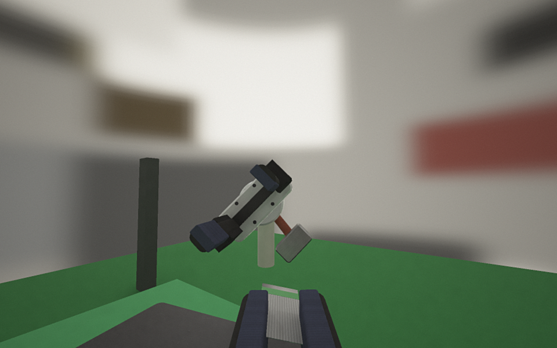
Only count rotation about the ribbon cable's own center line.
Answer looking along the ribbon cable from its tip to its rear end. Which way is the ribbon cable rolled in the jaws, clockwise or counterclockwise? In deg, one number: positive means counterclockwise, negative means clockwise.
12
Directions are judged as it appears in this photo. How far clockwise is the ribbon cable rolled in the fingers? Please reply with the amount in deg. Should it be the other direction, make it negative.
12
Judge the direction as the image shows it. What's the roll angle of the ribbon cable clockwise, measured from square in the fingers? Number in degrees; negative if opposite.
12
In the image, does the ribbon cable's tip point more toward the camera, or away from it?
Away
